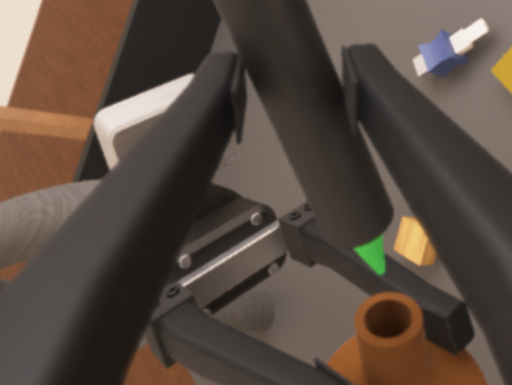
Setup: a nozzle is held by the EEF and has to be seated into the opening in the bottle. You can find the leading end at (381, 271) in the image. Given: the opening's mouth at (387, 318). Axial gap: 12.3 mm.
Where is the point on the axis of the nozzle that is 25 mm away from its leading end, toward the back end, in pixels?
(346, 193)
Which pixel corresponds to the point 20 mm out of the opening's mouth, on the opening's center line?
(378, 256)
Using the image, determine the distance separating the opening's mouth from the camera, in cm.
16.5 cm
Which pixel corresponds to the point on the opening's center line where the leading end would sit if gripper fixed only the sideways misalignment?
(382, 280)
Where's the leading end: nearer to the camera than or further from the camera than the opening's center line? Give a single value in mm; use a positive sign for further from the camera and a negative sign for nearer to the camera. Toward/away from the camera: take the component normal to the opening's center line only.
3.4
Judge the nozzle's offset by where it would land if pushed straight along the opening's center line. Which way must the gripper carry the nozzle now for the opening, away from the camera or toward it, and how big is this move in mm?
Toward the camera, 3.4 mm.
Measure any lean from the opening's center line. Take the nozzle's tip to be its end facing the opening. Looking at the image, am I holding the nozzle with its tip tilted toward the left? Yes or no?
No
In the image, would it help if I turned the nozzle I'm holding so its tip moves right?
No
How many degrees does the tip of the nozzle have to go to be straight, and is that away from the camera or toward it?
2.1°, away from the camera
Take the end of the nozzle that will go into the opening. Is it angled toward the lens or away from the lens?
Toward the lens
